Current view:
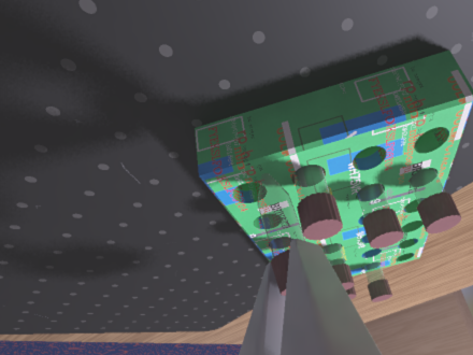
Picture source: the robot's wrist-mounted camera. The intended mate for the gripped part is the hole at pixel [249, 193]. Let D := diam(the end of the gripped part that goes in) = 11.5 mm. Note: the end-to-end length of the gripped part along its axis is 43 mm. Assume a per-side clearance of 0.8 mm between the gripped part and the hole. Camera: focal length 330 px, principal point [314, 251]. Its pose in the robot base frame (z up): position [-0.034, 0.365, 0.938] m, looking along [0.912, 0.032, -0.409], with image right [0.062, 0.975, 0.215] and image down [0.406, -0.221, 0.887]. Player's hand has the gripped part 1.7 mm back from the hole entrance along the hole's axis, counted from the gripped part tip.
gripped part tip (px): [265, 175]

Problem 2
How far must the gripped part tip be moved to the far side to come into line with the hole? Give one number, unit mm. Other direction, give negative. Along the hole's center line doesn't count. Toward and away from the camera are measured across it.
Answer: +11.4

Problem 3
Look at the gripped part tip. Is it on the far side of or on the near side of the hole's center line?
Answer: near side
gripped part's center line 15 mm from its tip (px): [277, 212]
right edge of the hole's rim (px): [266, 190]

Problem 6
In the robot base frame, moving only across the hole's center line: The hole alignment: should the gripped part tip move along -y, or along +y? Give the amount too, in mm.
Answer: 8.0 mm -y

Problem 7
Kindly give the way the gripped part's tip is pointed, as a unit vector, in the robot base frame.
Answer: [-0.11, -0.10, -0.99]

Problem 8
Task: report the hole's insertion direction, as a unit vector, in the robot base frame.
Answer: [0.00, 0.00, -1.00]

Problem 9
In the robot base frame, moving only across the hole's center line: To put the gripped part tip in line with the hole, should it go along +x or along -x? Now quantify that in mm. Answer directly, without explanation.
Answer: 10.5 mm +x
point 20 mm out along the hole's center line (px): [257, 238]
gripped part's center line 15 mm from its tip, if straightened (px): [272, 210]
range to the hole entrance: 13.1 cm
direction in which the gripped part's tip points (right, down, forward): [-0.32, -0.90, 0.30]

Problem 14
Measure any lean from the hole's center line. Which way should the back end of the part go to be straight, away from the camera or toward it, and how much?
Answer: Toward the camera, 5.7 degrees.

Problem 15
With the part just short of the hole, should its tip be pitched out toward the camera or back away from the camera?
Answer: Back away from the camera

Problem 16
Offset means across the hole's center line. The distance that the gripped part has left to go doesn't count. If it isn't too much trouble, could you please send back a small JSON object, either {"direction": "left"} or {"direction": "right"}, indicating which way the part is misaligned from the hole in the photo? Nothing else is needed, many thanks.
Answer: {"direction": "right"}

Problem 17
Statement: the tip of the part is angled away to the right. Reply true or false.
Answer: false

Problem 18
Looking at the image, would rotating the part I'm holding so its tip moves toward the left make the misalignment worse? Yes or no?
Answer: Yes
